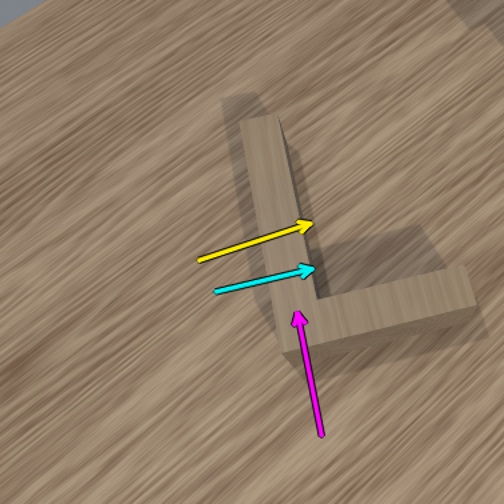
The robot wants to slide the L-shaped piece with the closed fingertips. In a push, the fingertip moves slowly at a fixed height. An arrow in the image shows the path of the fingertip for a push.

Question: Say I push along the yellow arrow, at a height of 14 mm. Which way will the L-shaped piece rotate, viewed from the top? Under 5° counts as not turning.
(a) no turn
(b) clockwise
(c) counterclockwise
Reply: b
